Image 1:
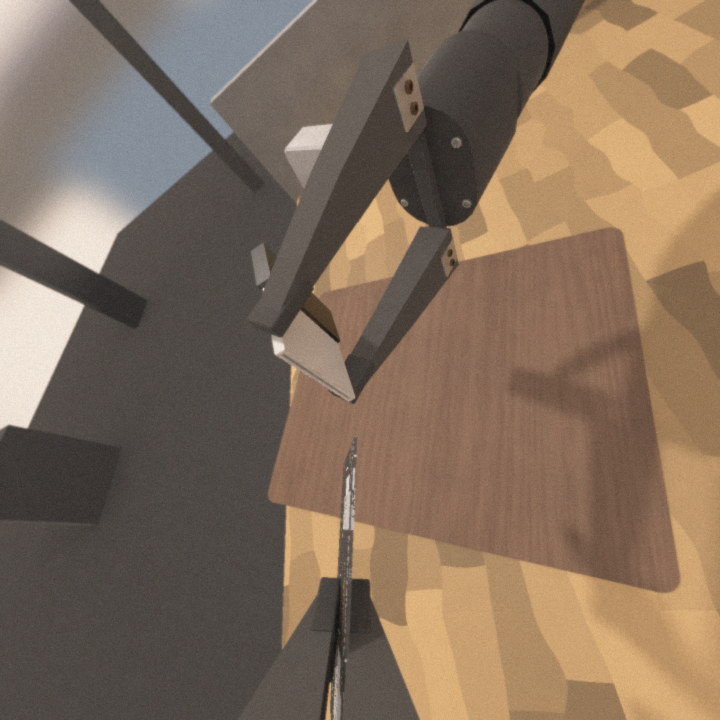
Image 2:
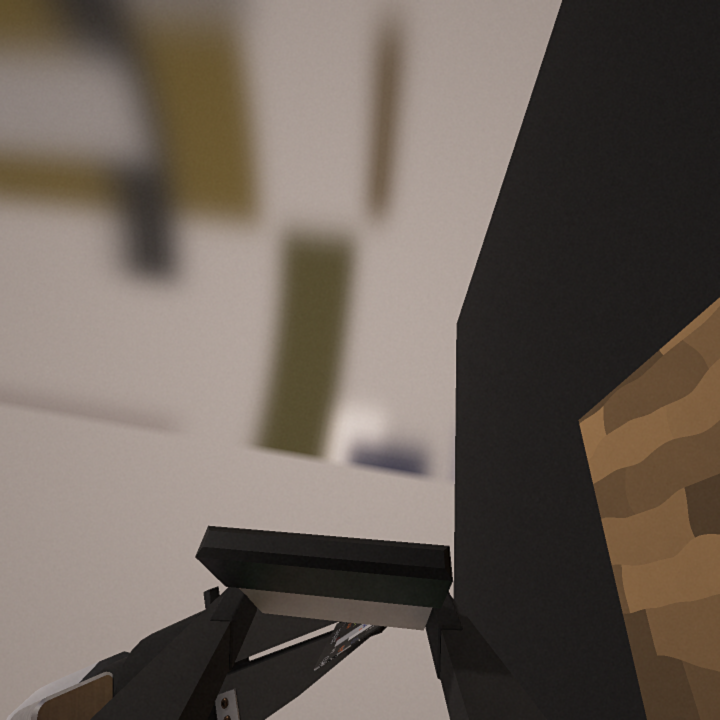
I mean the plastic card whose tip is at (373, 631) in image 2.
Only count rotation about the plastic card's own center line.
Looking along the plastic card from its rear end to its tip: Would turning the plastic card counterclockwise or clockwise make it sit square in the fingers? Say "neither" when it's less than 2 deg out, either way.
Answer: Counterclockwise

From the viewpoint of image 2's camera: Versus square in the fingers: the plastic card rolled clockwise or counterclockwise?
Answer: Counterclockwise
